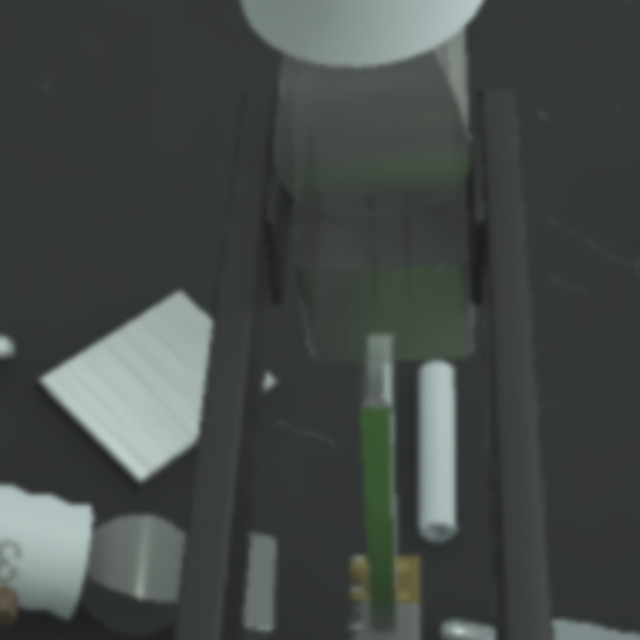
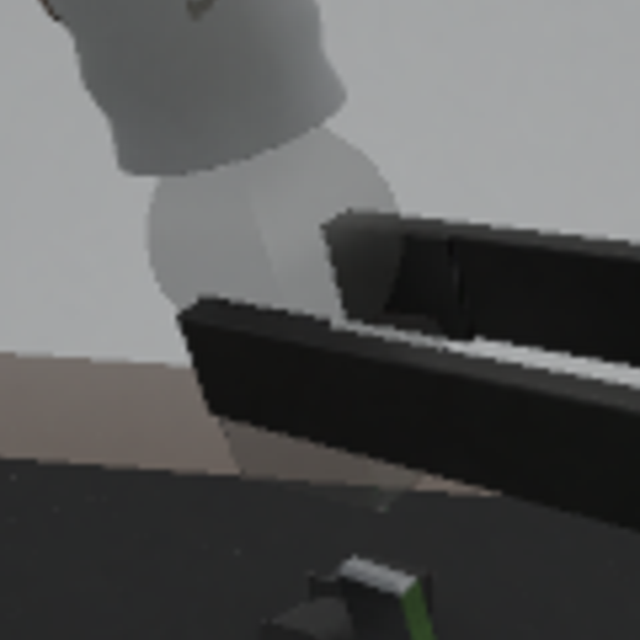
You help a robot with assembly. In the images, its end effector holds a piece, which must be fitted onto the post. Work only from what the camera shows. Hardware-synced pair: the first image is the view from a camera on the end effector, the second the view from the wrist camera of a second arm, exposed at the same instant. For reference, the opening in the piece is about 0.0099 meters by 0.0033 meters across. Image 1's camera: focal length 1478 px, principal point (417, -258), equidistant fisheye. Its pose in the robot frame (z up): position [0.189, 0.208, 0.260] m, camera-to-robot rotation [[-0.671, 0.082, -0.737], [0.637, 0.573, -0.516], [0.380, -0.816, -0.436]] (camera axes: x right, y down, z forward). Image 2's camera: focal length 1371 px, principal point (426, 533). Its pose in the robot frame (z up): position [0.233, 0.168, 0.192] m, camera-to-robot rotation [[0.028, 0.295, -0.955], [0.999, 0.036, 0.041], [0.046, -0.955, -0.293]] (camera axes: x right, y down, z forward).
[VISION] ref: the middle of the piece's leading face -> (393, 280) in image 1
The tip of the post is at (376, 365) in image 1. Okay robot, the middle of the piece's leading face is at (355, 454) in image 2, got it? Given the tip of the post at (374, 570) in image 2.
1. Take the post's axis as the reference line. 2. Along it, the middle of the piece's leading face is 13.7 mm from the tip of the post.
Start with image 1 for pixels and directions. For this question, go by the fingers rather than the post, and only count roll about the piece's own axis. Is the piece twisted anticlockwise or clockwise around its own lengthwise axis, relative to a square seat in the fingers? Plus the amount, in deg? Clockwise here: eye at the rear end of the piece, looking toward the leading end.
0°

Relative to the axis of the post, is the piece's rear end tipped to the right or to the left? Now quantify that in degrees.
3° left

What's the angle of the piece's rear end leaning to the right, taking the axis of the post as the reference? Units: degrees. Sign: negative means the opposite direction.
-3

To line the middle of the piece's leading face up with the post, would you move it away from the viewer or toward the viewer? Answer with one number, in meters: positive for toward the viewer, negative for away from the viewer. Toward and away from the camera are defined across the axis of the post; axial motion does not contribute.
0.000

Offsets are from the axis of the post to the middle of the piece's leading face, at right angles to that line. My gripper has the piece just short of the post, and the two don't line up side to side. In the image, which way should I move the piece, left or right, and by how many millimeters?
Left, 2 mm

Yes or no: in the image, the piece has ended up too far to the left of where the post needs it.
No
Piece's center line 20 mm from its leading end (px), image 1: (378, 125)
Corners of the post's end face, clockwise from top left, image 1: (369, 335), (384, 335), (383, 396), (367, 396)
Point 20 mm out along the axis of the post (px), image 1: (372, 237)
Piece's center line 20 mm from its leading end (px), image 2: (290, 282)
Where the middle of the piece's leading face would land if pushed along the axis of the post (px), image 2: (385, 559)
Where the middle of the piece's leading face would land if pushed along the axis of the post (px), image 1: (395, 364)
